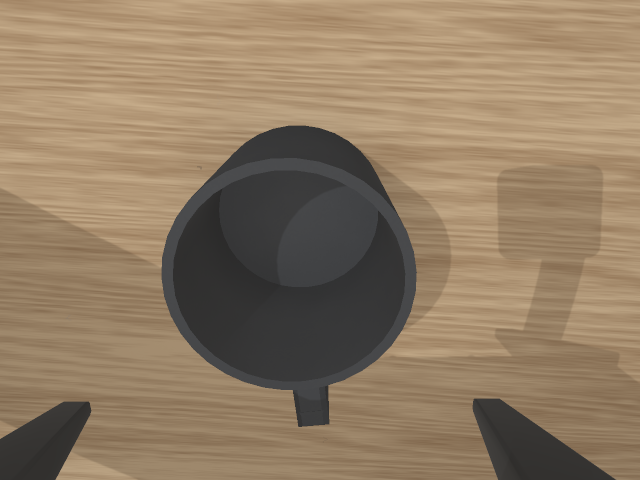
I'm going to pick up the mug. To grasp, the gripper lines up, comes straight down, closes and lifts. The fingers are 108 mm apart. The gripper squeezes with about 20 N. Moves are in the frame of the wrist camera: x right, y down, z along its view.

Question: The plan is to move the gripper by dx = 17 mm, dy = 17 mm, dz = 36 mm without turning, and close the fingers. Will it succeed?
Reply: No.
